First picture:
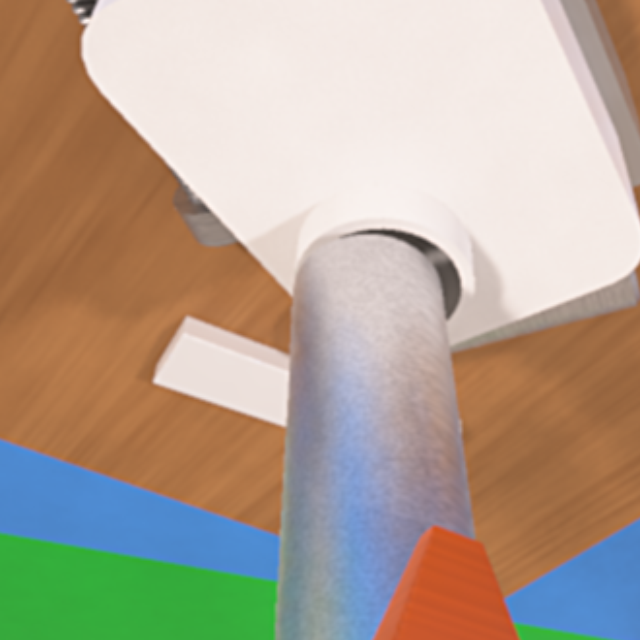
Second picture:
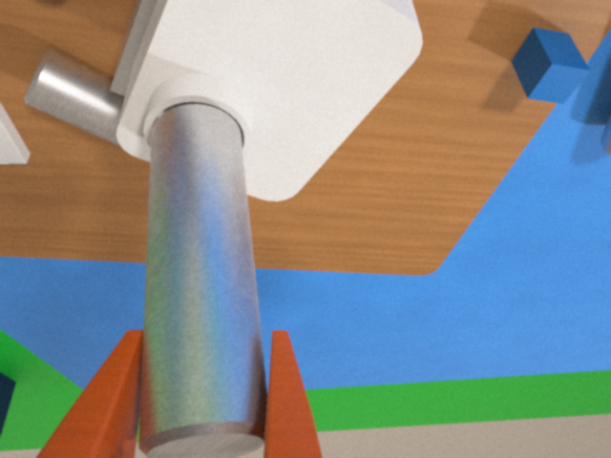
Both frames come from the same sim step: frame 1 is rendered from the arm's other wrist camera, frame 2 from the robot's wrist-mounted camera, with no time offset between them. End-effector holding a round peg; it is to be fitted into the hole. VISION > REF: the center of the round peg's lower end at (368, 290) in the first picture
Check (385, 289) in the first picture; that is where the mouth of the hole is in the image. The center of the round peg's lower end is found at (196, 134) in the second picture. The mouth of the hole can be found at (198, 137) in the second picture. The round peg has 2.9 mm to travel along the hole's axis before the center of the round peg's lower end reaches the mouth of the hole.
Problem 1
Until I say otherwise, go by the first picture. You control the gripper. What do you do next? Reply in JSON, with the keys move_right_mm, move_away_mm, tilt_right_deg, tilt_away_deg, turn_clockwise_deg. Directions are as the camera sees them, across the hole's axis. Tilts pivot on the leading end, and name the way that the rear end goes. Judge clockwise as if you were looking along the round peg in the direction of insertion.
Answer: {"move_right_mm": 3.6, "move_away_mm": 2.1, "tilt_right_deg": -3, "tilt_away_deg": 5, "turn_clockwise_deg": 0}
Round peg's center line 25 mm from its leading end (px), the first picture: (372, 369)
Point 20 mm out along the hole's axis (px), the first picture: (384, 355)
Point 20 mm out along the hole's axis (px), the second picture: (194, 179)
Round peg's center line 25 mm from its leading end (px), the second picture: (198, 188)
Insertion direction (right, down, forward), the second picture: [-0.04, -0.82, 0.57]
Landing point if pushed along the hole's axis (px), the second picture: (197, 129)
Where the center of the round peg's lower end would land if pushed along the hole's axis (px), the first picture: (369, 280)
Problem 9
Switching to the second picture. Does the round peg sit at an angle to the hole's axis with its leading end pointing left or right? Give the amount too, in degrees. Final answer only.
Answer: 6° left
